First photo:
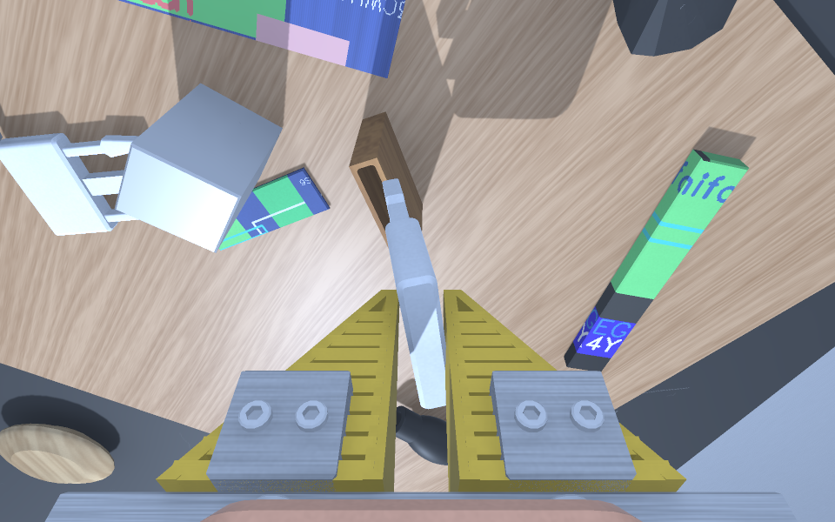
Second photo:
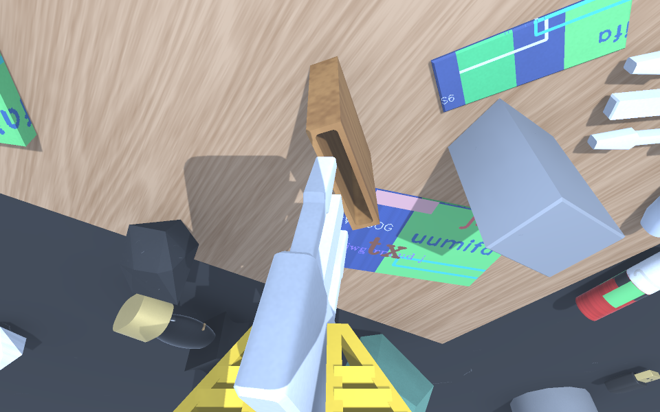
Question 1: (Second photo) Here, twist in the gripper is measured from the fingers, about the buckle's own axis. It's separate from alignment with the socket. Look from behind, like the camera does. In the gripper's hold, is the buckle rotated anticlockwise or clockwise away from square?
It's rotated anticlockwise by 7 degrees.
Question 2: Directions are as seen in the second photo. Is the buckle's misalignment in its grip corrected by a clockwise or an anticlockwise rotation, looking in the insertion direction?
Clockwise
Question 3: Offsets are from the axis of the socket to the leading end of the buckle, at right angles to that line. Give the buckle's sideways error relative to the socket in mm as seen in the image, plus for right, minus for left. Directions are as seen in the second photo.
-4 mm
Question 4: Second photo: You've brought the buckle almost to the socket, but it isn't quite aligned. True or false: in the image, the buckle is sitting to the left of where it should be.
True
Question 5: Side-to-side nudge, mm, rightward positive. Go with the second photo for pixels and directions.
4 mm
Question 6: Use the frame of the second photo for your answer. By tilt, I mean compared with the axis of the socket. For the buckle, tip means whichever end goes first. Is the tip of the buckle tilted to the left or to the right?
The tip is tilted to the right.
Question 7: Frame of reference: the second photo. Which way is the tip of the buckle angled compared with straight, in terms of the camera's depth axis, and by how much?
Toward the camera, 3°
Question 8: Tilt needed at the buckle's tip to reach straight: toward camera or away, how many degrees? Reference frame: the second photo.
Away, 3°
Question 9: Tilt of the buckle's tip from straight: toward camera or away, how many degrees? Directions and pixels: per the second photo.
Toward, 3°
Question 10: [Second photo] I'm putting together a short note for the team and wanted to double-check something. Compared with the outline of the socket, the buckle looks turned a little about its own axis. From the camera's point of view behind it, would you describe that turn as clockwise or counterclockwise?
Clockwise
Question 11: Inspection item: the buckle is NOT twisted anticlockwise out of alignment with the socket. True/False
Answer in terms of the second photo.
True
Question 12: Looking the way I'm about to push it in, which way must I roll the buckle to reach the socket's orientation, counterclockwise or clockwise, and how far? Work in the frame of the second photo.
Counterclockwise, 12°.
